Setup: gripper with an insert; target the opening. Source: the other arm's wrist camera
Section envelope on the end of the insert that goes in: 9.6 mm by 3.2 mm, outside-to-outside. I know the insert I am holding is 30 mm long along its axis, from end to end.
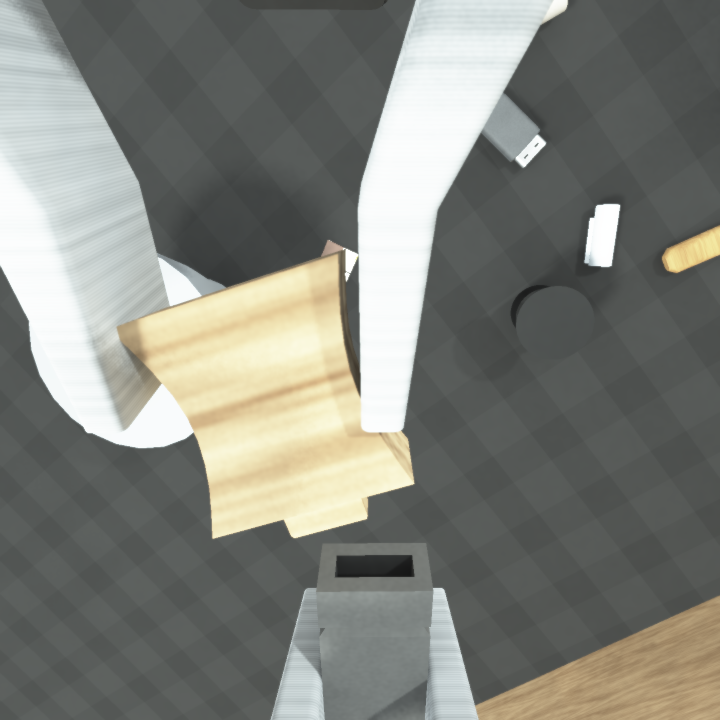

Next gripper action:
Swing the insert's tail end 17 deg right and 7 deg towards the camera, pivoting on its leading end. Shift the insert 5.2 mm right and 0.6 mm towards the camera. Then push it straight in.
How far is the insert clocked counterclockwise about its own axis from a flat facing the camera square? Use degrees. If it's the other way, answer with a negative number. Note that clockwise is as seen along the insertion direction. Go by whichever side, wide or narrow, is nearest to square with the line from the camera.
-19
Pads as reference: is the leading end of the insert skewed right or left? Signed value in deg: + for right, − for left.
18
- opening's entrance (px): (374, 565)
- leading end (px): (331, 520)
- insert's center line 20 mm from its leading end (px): (272, 372)
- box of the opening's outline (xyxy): [334, 554, 414, 577]
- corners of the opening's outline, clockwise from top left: (336, 555), (412, 554), (414, 576), (334, 577)
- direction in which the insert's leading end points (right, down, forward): [0.30, 0.91, 0.27]
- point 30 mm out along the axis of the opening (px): (374, 345)
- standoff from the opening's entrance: 7.1 mm
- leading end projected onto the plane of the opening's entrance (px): (333, 564)
